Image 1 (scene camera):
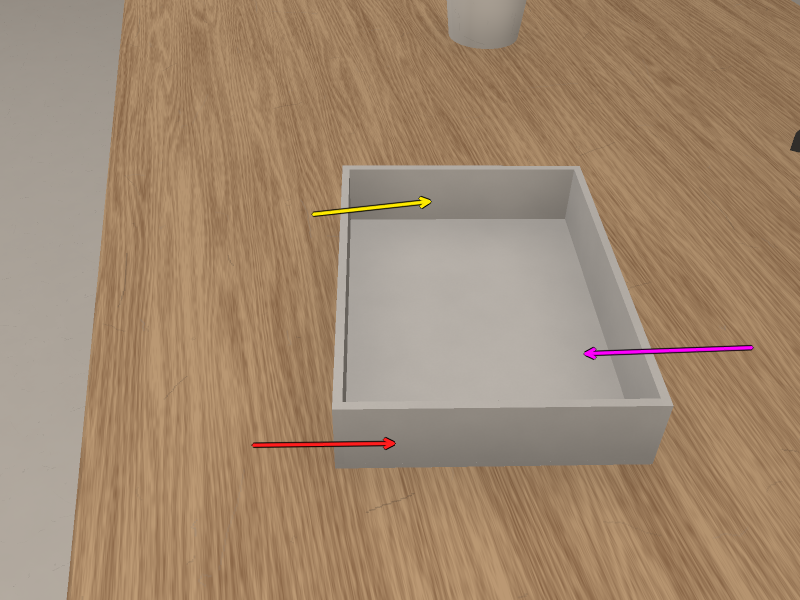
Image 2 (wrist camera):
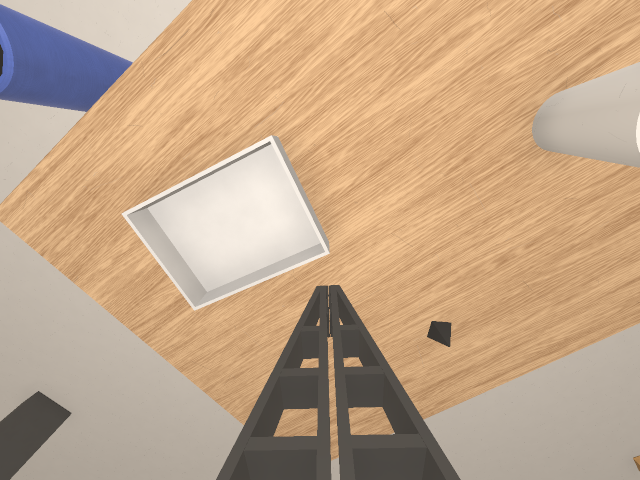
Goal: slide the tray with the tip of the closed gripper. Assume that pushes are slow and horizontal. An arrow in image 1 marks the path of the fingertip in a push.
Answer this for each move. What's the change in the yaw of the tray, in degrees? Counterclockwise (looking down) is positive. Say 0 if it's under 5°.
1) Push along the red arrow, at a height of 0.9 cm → 13
